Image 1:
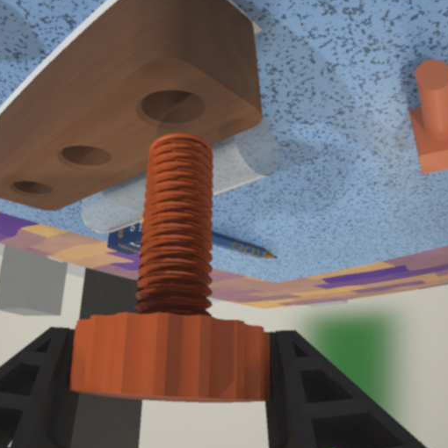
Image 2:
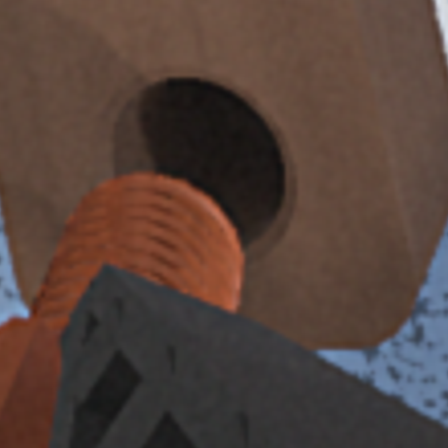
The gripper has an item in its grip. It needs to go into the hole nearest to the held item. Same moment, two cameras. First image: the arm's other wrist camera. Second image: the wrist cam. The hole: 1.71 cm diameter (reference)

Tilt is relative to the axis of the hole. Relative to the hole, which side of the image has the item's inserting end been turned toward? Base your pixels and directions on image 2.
Left
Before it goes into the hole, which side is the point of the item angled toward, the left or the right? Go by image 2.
It's angled toward the left.
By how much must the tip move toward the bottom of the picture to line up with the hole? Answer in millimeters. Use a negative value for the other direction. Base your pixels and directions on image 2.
-3
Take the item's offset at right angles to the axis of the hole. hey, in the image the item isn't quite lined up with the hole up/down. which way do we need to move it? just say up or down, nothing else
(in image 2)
up
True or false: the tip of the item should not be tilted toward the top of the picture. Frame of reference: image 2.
True
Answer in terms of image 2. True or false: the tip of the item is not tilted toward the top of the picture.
False
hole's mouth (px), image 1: (173,111)
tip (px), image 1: (181,150)
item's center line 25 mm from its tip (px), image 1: (176,244)
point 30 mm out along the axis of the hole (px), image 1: (170,220)
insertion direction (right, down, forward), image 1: [0.02, -0.95, 0.33]
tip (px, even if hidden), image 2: (154,254)
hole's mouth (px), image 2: (192,169)
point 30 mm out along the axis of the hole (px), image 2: (80,304)
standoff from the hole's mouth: 13 mm
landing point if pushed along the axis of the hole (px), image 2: (196,201)
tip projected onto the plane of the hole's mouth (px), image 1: (182,107)
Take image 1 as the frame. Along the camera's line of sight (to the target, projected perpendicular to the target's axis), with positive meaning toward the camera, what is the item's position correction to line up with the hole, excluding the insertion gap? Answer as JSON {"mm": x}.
{"mm": -2}
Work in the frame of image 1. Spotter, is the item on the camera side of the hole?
Yes
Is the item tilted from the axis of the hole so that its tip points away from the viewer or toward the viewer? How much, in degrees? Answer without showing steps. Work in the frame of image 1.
10° away
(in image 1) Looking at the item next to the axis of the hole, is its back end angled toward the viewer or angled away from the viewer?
toward
